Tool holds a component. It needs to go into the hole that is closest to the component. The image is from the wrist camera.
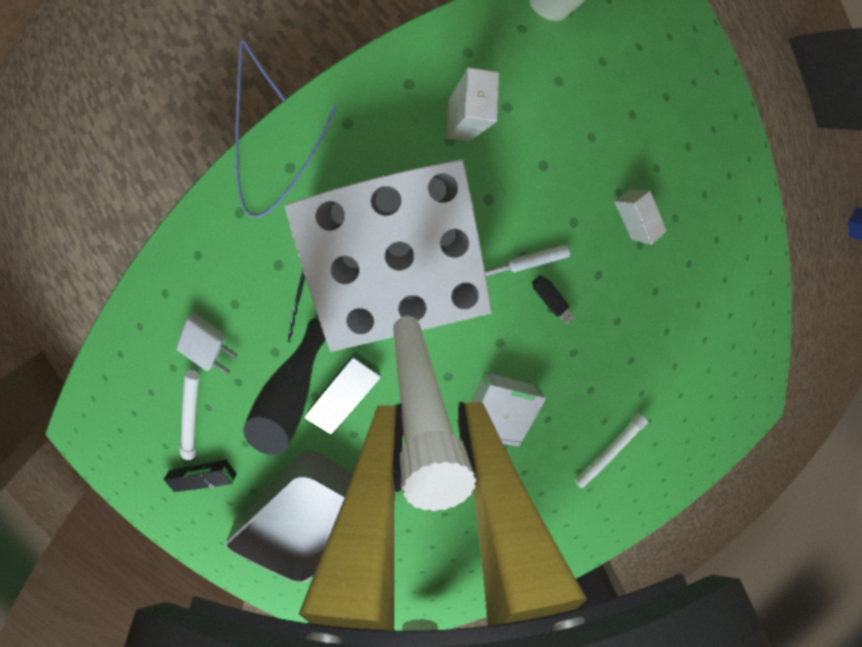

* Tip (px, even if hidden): (406, 328)
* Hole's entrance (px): (412, 308)
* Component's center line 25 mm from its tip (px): (410, 348)
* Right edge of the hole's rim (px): (426, 307)
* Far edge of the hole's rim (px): (413, 322)
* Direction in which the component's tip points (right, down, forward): [-0.14, -0.35, 0.93]
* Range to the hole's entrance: 20.1 cm
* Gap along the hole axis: 28 mm
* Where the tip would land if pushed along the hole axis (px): (405, 310)
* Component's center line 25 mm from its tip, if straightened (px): (408, 349)
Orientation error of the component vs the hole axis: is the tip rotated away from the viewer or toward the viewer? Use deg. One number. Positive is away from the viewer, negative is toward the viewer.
0
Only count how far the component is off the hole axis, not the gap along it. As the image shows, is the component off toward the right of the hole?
No
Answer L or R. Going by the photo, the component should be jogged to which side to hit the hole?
R
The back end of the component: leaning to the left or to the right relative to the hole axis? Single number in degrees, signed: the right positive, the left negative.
2
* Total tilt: 2 degrees
